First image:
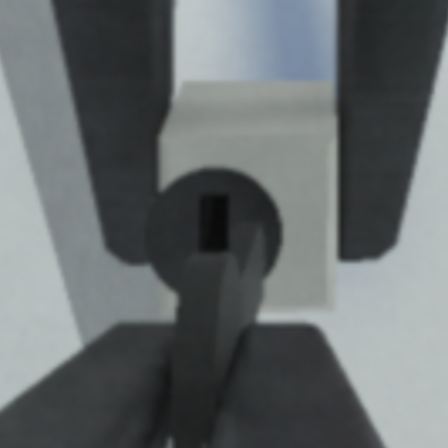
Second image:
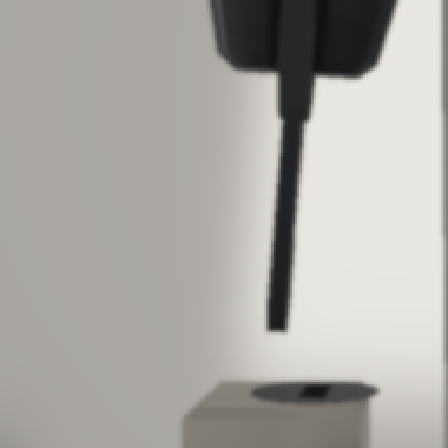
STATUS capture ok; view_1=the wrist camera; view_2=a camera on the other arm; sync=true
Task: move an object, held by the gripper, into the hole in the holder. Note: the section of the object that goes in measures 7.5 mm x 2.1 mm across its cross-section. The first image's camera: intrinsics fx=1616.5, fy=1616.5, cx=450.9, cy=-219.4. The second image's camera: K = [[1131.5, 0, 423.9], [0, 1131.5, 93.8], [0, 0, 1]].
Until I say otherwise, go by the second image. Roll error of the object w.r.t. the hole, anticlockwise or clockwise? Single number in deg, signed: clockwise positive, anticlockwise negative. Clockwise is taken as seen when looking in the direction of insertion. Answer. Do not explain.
-3

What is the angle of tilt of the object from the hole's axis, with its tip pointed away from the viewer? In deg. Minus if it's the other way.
-1

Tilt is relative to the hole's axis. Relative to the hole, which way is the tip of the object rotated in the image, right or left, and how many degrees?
Left, 4 degrees

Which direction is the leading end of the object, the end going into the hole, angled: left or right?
left

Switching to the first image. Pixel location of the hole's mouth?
(213, 235)

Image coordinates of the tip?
(253, 252)

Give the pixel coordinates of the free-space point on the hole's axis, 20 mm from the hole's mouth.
(200, 300)

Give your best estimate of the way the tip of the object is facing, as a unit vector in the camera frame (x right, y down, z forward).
[-0.02, -0.02, 1.00]

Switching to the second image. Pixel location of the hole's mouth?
(315, 391)

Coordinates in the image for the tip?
(277, 331)

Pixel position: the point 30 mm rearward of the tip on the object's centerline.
(299, 49)

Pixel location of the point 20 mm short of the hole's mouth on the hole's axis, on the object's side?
(316, 200)

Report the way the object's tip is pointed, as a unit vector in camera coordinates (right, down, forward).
[-0.07, 0.99, -0.10]

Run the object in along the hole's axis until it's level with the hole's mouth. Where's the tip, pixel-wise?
(276, 391)

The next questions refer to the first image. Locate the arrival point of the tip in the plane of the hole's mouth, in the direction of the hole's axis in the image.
(255, 234)

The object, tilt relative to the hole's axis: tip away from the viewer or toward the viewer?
Toward
